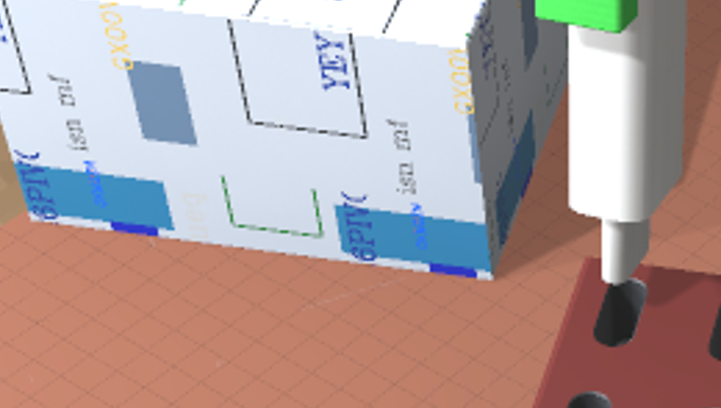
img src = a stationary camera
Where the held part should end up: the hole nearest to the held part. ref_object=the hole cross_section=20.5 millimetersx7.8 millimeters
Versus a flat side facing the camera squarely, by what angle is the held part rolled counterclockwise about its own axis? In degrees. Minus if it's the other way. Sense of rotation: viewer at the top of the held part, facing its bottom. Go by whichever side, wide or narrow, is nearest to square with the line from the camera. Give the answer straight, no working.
-20

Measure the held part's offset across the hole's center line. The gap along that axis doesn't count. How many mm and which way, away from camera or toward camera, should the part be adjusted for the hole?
4 mm toward the camera.

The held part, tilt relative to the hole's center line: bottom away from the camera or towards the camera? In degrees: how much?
12° towards

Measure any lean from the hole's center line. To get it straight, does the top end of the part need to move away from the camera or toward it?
Toward

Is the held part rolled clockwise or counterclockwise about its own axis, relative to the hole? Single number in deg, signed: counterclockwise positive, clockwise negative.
-7

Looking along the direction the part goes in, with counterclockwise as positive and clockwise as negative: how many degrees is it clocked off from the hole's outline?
-7°

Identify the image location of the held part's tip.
[625, 264]

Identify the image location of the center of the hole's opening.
[620, 311]

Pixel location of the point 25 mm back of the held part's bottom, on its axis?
[627, 154]

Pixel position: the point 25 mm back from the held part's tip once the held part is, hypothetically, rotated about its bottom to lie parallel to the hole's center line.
[621, 168]

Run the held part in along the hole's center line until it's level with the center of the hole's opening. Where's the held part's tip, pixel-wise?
[627, 297]
